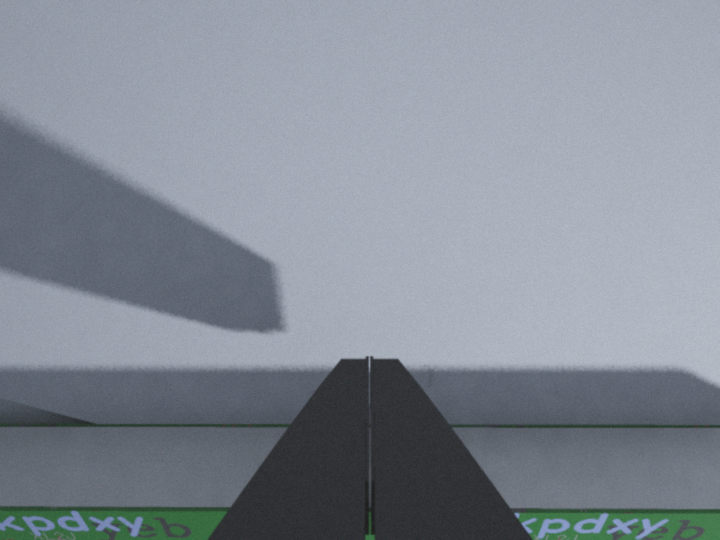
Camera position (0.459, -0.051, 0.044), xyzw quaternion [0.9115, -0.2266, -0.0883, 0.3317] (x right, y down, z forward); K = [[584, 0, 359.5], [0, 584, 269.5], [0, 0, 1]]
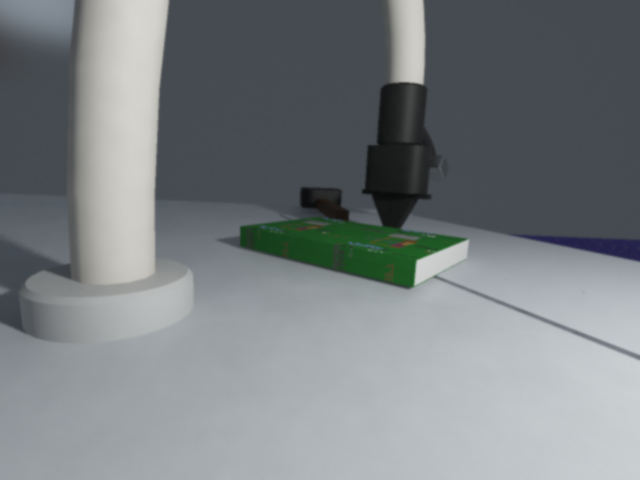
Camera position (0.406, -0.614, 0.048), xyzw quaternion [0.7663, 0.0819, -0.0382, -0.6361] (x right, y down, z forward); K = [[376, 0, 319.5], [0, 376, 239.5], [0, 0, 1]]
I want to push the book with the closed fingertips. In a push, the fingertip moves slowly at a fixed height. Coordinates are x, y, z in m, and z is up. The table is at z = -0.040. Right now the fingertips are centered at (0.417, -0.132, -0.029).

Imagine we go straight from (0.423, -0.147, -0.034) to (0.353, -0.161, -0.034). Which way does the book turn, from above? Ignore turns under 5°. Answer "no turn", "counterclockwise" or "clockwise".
counterclockwise
